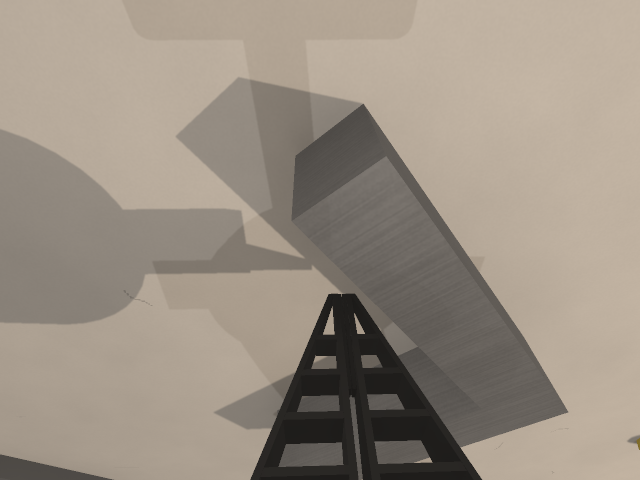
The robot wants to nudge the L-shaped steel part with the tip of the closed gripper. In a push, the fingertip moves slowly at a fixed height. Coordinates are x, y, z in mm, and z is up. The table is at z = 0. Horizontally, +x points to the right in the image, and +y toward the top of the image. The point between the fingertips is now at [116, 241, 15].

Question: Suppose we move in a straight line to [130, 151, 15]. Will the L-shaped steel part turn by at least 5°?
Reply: Yes.

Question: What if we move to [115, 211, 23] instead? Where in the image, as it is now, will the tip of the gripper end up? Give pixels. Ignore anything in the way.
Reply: [339, 376]

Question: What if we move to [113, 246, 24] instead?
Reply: [336, 311]

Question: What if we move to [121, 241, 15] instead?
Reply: [357, 298]

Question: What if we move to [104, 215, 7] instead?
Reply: [306, 332]
